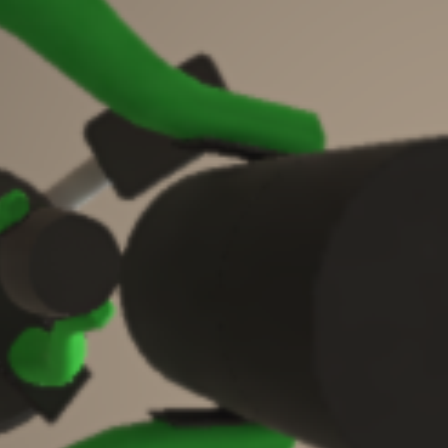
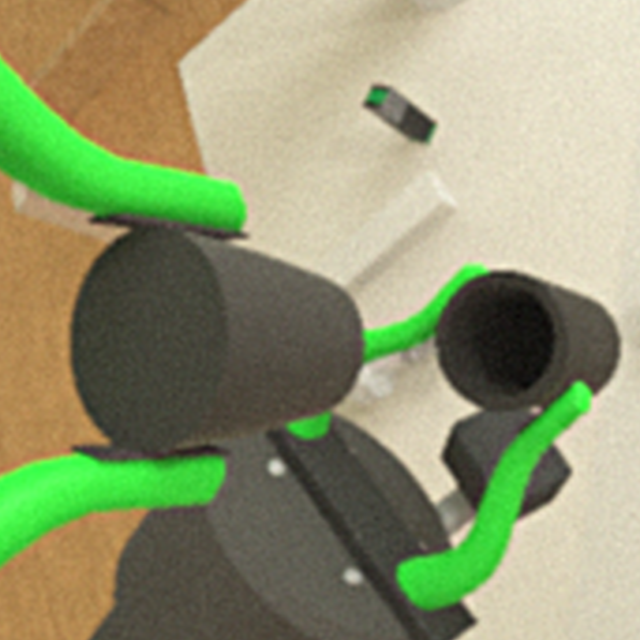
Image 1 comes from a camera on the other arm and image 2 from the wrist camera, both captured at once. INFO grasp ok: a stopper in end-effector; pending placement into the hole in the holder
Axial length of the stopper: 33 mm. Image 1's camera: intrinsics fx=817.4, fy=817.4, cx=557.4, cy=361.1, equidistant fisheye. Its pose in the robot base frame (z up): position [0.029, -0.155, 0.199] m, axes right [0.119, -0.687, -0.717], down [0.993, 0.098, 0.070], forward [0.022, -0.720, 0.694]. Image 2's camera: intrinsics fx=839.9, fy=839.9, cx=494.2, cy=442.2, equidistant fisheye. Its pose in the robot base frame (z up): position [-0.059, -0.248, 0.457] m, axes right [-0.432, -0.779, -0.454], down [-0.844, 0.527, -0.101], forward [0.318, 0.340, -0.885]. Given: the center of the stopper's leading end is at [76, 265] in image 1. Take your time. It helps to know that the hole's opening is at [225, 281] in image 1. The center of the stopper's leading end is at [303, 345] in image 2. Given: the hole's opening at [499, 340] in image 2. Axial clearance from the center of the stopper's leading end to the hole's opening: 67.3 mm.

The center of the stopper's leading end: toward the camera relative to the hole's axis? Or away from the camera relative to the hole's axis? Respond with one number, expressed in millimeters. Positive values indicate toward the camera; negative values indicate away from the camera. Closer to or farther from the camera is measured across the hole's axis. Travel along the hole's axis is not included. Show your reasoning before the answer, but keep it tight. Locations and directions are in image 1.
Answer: Image 1: leading end at [76, 265], hole at [225, 281]
Image 2: leading end at [303, 345], hole at [499, 340]
Let g be the gap along the axis, d the offset away from image 1's camera, and s the offset downward in image 1
s ≈ 0.8 mm
In image 1 it looks 32.0 mm out along the axis: 0.4 g - 0.92 d + 0.01 s = 32.0
In image 2 it looks 3.7 mm across the axis (down is positive): -0.78 d - 0.63 s = 3.7
Solving: g = 67.6 mm, d = -5.4 mm
Answer: 5.4

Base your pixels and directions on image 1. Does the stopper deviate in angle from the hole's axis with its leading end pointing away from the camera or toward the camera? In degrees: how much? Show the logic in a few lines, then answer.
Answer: Leading end at [76, 265]
30 mm back along its center line: [49, 261]
If it were straight, that would be at [49, 261]
The difference has a component of 0.0 px away from the camera
At about 3.92 px/mm, that's 0.0 / 3.92 = 0.0 mm
Its tail end leans asin(0.0 / 30) = 0° that way
Answer: 0 degrees
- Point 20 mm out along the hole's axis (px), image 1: [175, 274]
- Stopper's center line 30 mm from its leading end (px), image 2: [157, 339]
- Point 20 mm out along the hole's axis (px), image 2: [462, 335]
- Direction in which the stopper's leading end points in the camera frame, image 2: [0.36, -0.07, 0.93]
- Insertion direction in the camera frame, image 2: [0.36, -0.07, 0.93]
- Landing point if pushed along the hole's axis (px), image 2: [479, 355]
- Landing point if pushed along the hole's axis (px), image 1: [187, 282]
